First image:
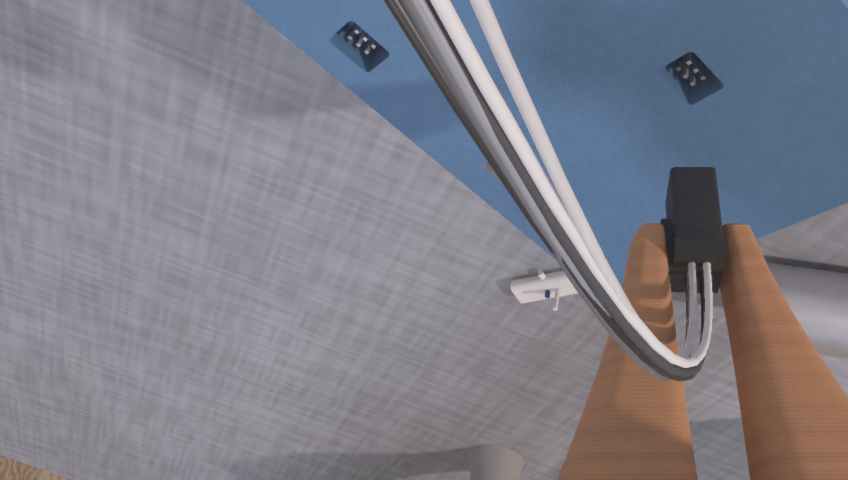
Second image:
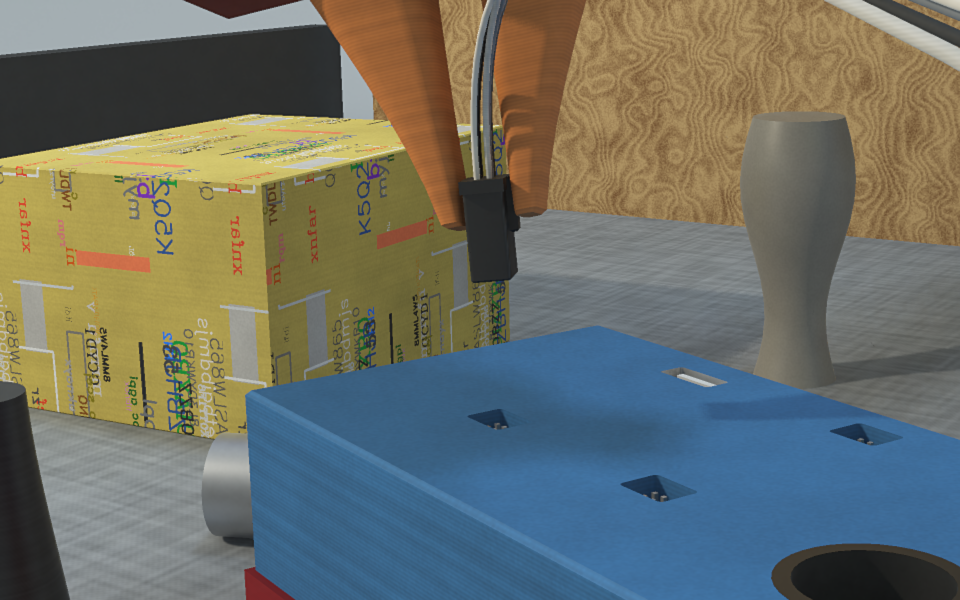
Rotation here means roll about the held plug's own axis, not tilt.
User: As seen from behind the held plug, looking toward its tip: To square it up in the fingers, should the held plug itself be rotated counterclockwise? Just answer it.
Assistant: no
